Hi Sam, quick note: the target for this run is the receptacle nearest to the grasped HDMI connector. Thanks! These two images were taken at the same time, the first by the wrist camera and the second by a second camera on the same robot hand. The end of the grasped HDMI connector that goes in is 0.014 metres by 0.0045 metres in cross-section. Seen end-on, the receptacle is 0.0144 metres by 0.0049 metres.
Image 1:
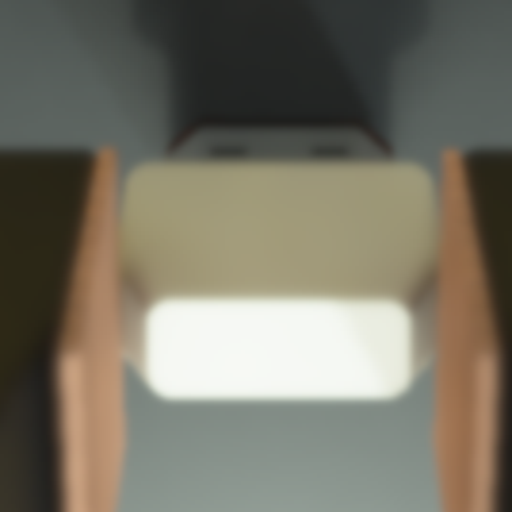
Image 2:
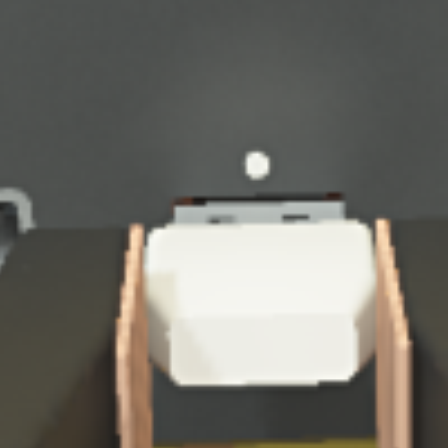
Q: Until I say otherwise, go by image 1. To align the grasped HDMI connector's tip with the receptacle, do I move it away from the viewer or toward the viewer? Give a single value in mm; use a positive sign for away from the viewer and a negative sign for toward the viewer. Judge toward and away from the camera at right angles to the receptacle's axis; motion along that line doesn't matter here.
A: 0.0
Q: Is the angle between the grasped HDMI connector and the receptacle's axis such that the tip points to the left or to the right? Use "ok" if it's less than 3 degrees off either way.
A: ok
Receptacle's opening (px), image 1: (279, 155)
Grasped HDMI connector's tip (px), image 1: (279, 161)
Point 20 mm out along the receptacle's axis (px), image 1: (277, 284)
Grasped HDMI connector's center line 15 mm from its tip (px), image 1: (279, 257)
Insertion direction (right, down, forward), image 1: [0.00, -0.41, 0.91]
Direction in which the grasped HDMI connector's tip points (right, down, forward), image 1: [-0.01, -0.41, 0.91]
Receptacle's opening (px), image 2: (258, 223)
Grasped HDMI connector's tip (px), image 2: (258, 227)
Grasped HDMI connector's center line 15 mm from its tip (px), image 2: (260, 290)
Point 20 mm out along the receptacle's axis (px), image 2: (262, 308)
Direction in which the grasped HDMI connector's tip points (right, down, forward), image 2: [-0.01, -0.29, 0.96]
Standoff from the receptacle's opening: 1.2 mm
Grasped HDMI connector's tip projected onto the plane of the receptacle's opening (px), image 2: (258, 223)
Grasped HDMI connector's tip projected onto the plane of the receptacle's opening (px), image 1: (279, 155)
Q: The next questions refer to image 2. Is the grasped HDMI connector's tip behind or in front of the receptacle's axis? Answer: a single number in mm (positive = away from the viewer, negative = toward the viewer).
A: 0.0
